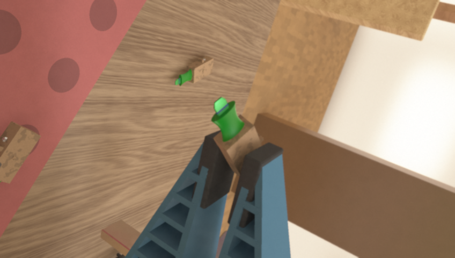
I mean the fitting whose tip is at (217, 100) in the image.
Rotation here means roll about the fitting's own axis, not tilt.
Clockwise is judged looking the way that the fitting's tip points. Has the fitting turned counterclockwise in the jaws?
yes
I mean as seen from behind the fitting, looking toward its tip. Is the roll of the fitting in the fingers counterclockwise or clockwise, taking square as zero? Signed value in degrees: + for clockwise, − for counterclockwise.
-17
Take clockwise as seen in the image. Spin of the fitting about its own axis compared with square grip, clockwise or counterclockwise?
clockwise
